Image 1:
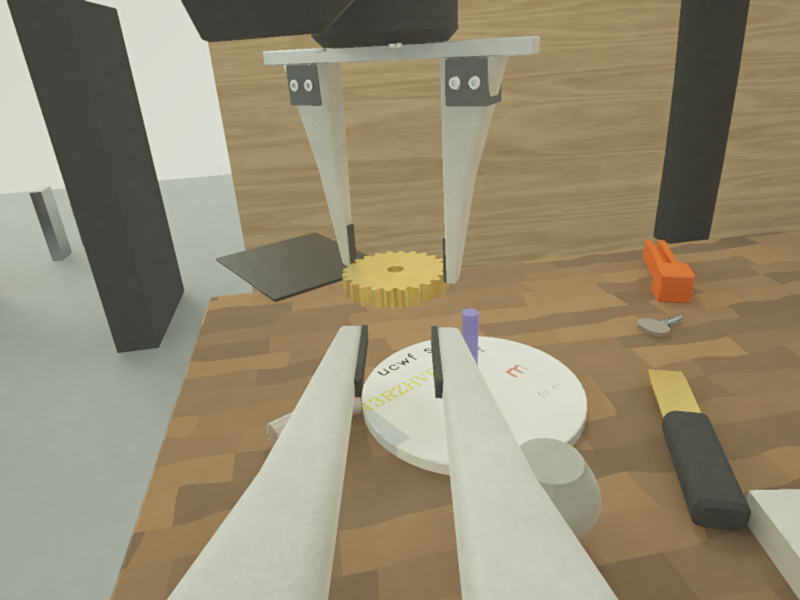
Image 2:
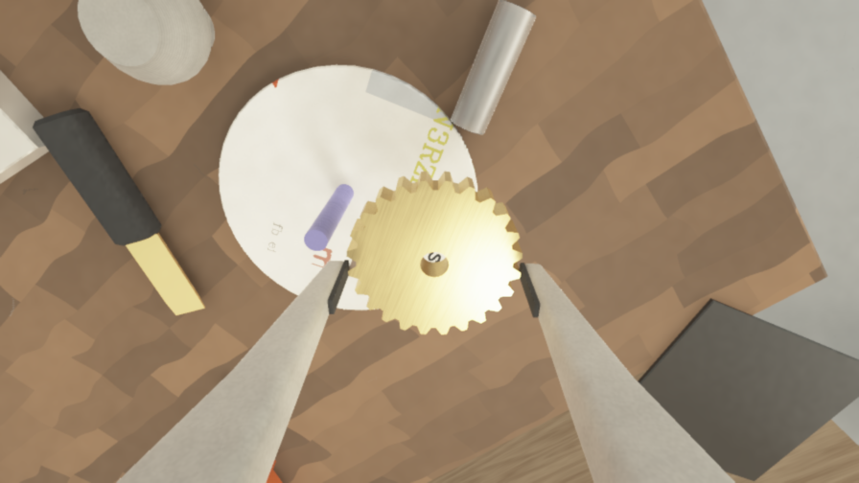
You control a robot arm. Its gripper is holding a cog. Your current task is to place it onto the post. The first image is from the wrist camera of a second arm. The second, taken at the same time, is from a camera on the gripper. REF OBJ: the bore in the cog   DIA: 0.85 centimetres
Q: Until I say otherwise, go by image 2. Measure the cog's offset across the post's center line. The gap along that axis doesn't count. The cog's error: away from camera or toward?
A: Toward the camera.

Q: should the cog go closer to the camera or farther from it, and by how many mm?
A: farther from the camera, 12.7 mm

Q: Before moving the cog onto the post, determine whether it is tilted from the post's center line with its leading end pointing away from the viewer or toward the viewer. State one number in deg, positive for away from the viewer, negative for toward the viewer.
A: 0
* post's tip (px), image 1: (470, 312)
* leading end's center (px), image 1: (396, 286)
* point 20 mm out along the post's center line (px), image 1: (470, 272)
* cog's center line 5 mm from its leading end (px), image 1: (395, 276)
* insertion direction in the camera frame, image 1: [0.05, 0.90, 0.42]
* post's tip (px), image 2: (315, 240)
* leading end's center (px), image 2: (434, 250)
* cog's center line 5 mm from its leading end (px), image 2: (434, 258)
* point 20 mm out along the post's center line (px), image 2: (296, 271)
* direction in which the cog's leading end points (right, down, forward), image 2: [0.00, -0.44, 0.90]
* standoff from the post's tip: 6.6 mm
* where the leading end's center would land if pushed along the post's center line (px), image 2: (434, 241)
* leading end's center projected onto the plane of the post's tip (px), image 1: (397, 298)

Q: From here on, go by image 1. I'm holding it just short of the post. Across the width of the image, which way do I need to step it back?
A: To the right.

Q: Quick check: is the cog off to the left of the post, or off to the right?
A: It's off to the left.
